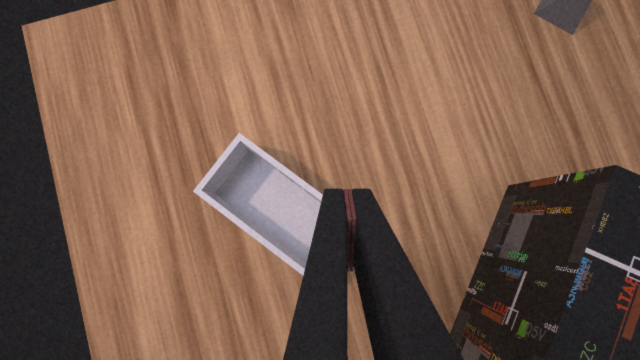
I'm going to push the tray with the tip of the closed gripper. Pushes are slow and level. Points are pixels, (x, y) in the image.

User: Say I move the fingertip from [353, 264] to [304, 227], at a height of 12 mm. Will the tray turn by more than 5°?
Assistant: No.
